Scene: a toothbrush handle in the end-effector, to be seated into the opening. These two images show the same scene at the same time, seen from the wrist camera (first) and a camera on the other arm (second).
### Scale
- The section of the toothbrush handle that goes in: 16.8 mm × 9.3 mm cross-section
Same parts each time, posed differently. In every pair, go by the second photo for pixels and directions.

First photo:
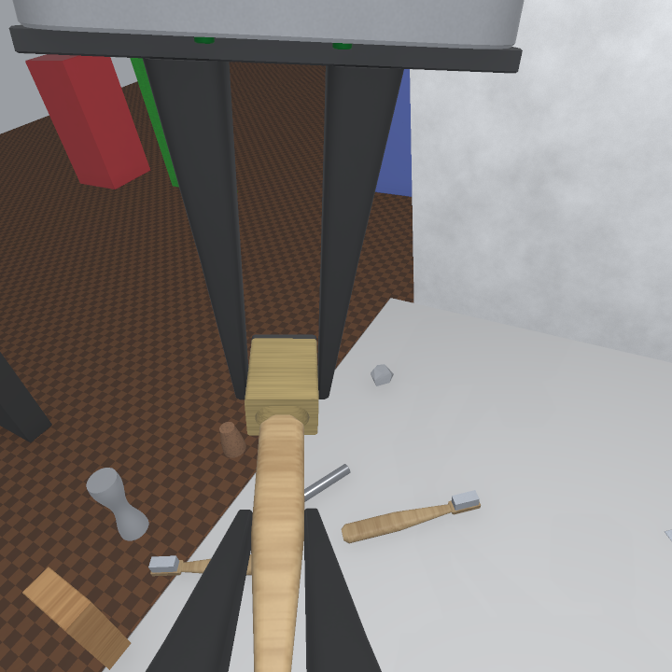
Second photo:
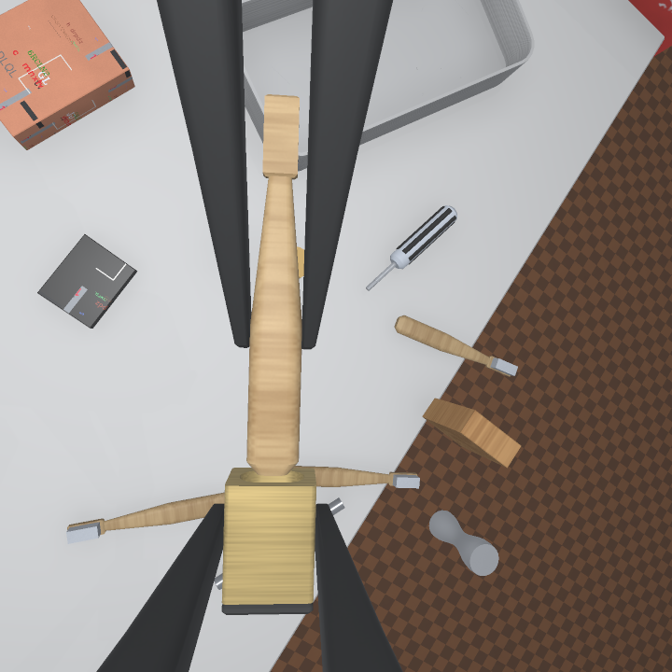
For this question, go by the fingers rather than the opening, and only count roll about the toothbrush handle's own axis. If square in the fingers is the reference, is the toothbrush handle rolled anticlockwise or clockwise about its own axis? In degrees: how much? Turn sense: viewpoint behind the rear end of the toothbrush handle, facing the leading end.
0 degrees
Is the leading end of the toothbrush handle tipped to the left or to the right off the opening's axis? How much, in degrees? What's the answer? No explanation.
0 degrees
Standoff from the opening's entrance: 1 mm

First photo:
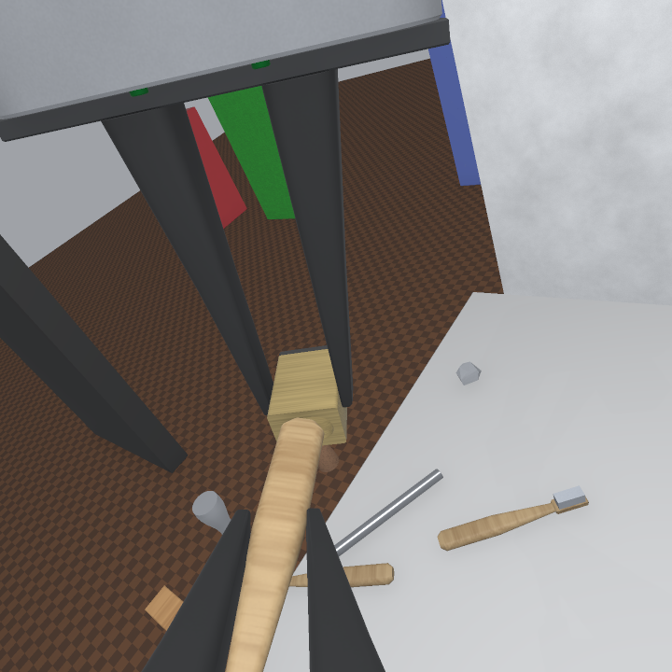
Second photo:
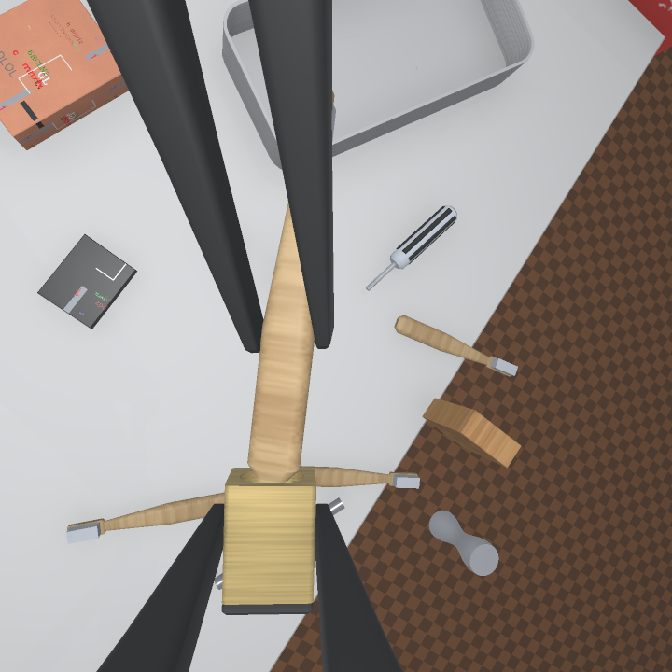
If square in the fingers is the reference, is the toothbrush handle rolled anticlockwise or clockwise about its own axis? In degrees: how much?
0 degrees
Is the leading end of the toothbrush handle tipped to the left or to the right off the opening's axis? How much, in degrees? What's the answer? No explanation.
Left, 5 degrees
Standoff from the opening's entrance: 1 mm

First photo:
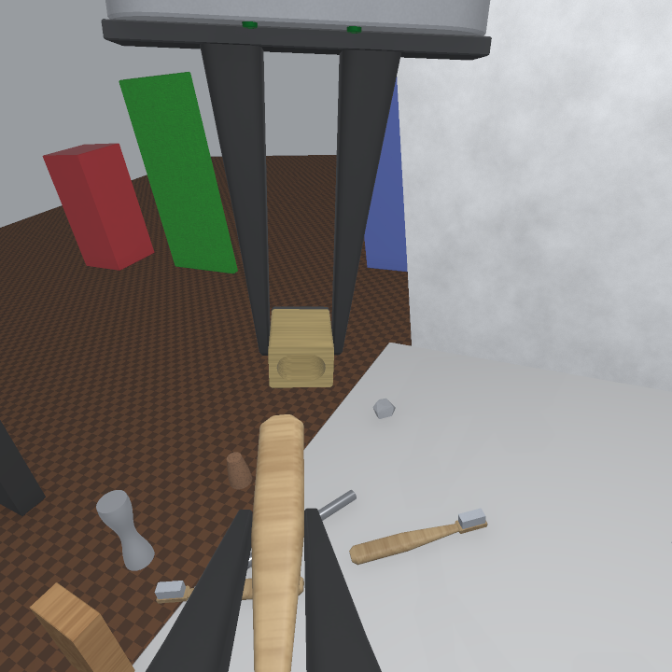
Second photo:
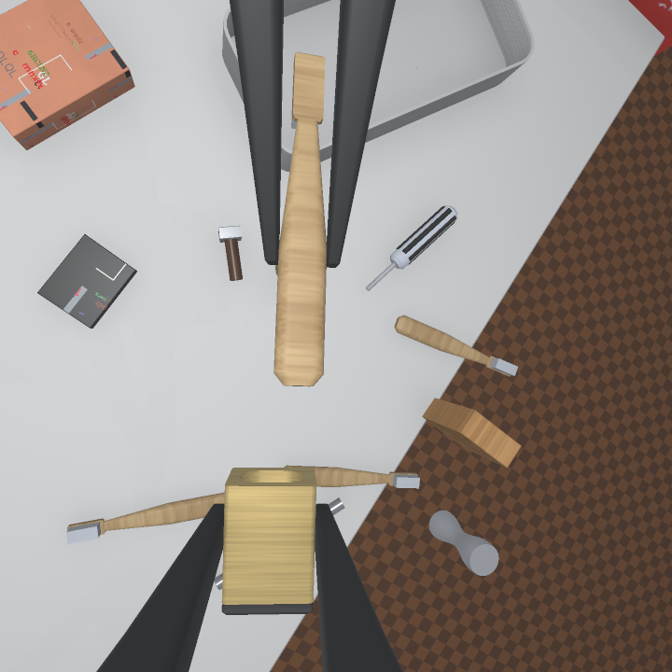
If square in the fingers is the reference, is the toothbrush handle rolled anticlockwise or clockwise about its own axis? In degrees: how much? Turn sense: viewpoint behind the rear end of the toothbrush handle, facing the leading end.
Anticlockwise, 8 degrees
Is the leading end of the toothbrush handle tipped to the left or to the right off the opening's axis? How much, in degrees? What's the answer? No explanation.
Left, 1 degree
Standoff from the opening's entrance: 29 mm

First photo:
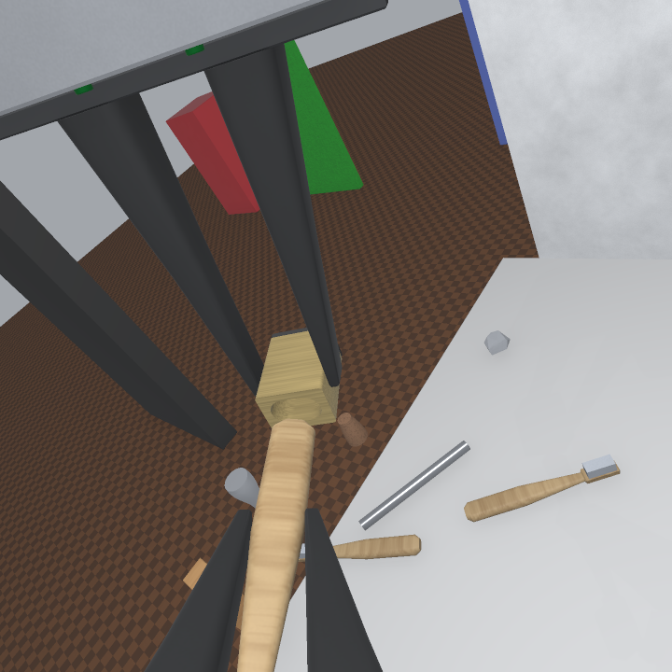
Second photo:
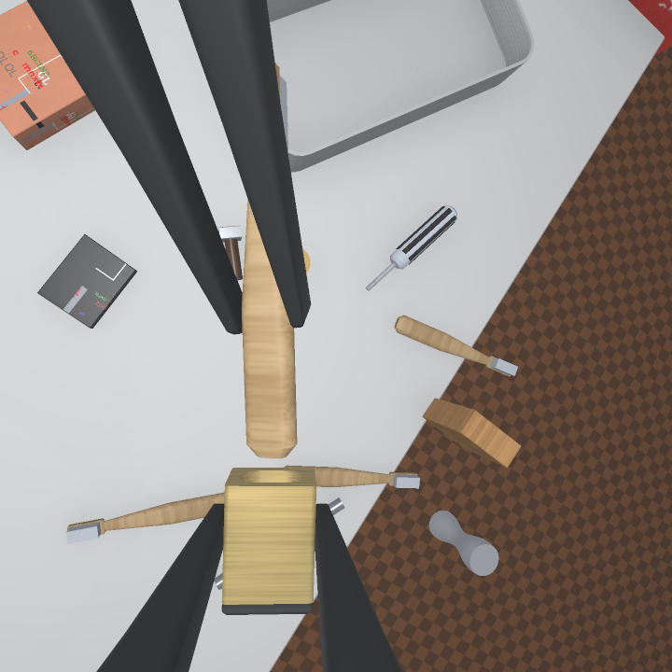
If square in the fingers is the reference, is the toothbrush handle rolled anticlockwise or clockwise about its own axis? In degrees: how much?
0 degrees
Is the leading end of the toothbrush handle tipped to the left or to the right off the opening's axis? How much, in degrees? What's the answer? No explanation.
Right, 3 degrees
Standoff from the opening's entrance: 7 mm
